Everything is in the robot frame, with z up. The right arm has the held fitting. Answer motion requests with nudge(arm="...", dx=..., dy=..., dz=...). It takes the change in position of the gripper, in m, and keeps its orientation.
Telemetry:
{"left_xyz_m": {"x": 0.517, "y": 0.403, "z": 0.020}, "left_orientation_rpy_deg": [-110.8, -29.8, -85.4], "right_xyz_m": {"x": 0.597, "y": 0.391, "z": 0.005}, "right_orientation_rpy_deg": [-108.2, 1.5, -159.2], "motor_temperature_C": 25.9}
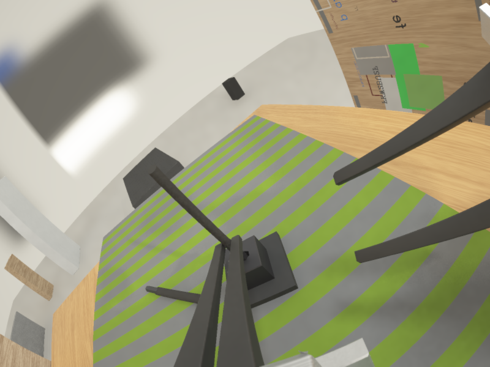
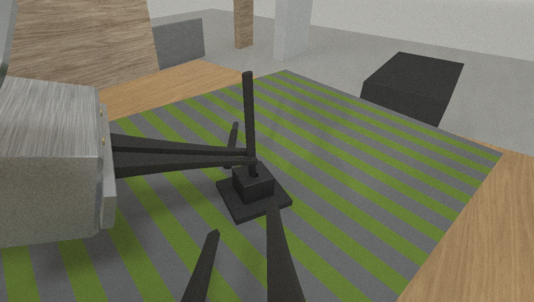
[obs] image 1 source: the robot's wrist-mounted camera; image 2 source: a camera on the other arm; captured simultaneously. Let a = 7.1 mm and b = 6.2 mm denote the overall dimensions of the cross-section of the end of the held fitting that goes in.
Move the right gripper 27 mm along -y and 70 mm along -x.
nudge(arm="right", dx=-0.070, dy=-0.027, dz=0.000)
